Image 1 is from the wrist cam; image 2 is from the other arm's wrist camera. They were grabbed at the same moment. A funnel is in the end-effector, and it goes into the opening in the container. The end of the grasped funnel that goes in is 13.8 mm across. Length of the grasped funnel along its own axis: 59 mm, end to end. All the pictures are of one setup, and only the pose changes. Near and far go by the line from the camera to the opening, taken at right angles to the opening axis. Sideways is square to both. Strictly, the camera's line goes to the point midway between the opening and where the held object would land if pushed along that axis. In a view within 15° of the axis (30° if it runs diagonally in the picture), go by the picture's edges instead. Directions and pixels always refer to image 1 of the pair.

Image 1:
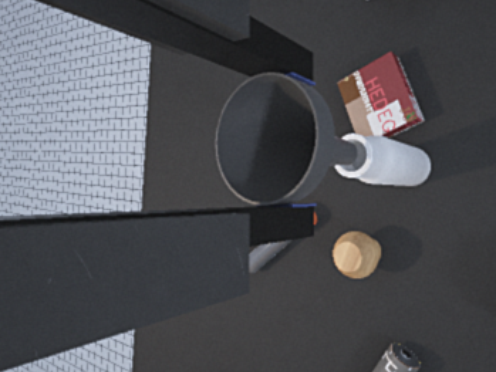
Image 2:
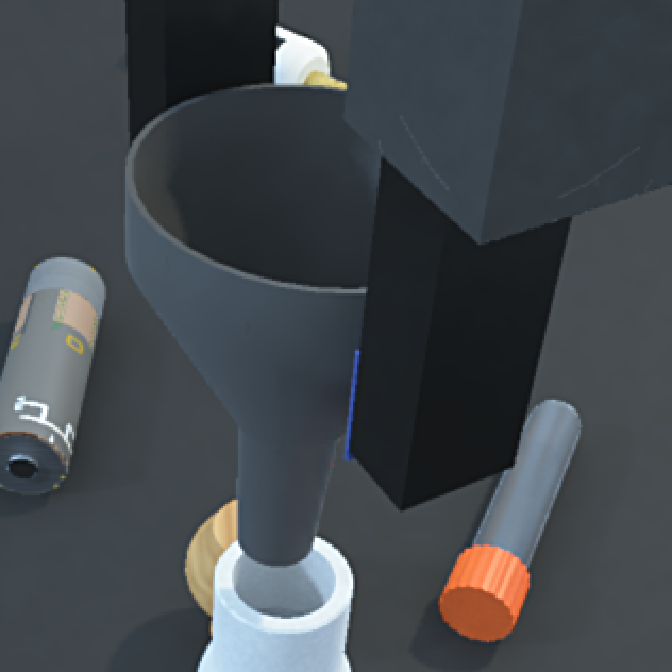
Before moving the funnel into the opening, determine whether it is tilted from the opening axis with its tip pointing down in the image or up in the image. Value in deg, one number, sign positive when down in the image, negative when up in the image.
-1

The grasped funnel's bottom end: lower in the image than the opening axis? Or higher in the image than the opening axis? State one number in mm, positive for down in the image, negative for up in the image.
-1

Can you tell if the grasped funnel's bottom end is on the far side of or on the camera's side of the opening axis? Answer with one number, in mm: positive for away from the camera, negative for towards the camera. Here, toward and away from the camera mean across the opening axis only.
-2

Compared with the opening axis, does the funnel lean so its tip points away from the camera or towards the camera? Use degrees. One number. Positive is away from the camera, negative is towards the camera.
-2
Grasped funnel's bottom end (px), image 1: (346, 153)
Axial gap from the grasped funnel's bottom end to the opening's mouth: 10 mm

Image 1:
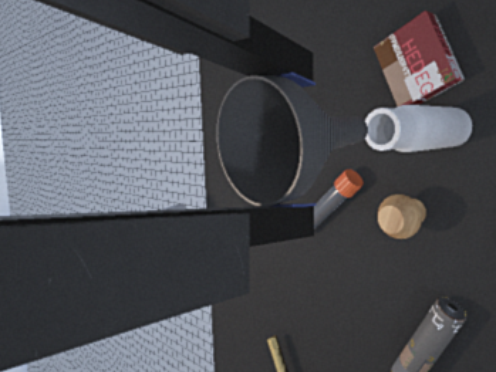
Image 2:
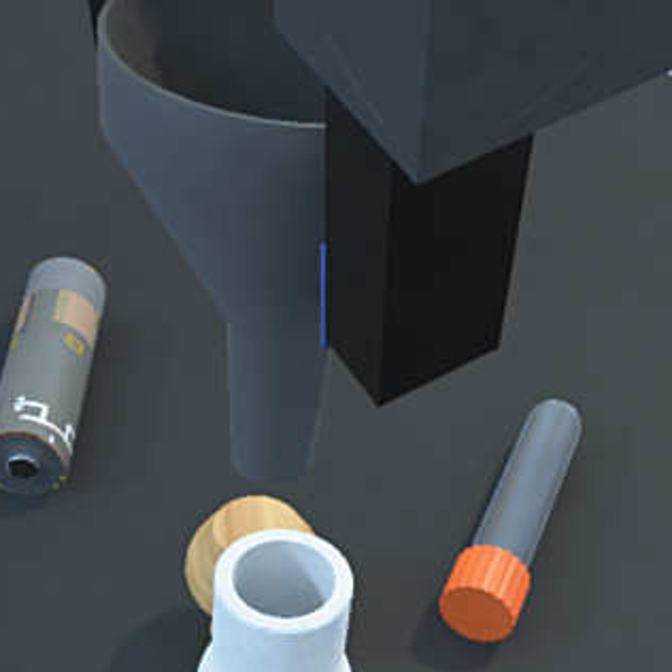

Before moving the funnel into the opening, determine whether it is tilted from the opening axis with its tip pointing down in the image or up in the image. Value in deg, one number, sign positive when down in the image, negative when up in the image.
-3

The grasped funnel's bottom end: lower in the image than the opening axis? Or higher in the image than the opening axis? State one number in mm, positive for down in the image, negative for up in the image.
0

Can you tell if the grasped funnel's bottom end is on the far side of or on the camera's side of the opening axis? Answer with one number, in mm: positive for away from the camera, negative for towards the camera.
-4

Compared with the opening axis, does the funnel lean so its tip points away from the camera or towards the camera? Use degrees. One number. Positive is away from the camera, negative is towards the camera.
-2
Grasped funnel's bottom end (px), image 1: (357, 129)
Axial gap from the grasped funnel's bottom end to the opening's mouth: 26 mm

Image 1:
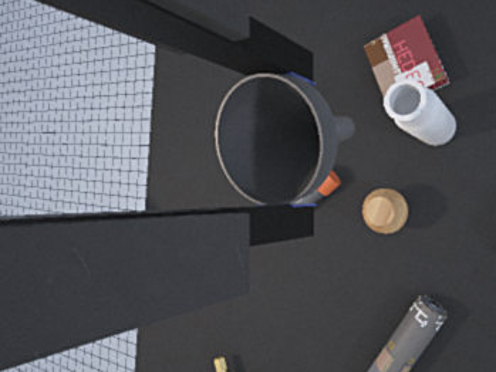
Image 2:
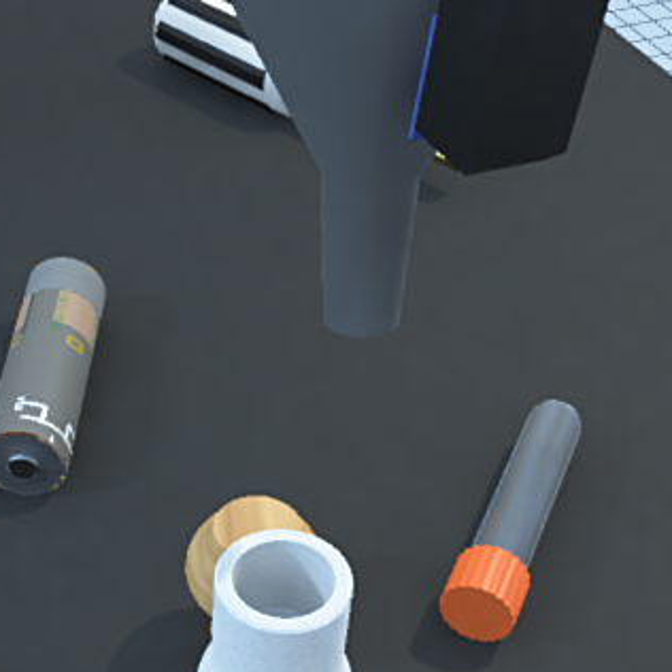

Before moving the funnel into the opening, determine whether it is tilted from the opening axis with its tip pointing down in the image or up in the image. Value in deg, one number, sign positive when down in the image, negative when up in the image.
-13

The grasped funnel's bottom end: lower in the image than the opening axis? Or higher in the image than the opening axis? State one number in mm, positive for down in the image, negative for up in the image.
25

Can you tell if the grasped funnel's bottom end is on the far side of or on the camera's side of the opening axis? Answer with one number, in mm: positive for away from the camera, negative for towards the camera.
8
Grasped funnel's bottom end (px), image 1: (343, 128)
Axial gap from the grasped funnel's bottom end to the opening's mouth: 29 mm

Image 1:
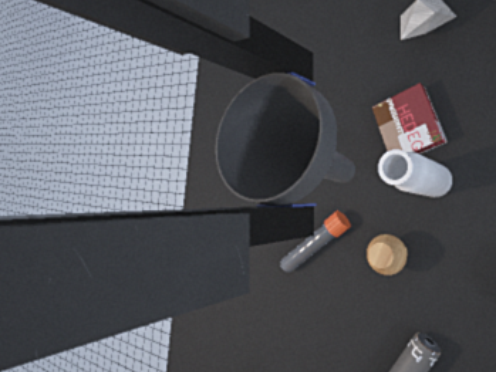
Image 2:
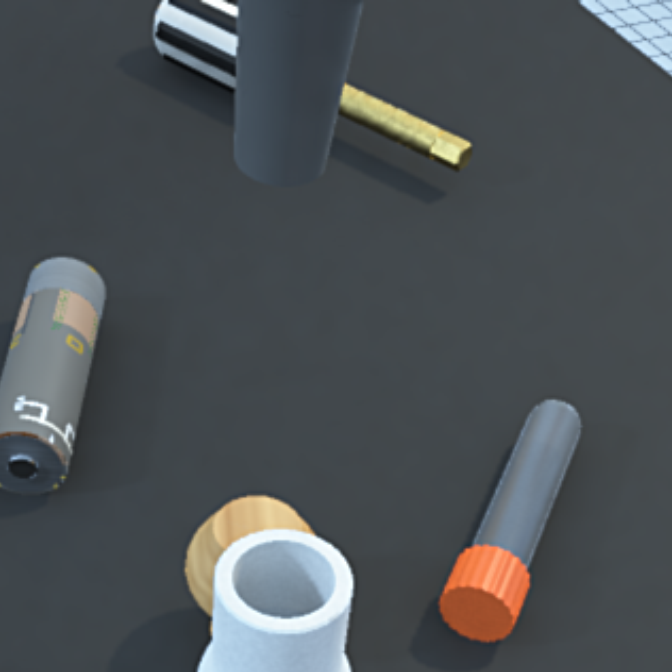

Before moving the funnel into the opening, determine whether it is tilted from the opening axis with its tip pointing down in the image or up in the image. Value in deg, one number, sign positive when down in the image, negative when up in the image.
5

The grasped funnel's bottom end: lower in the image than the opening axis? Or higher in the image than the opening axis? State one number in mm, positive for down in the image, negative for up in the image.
9

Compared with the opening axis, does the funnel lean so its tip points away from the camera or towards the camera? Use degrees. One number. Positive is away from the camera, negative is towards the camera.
-2
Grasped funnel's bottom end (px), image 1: (344, 170)
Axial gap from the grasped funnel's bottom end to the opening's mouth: 66 mm
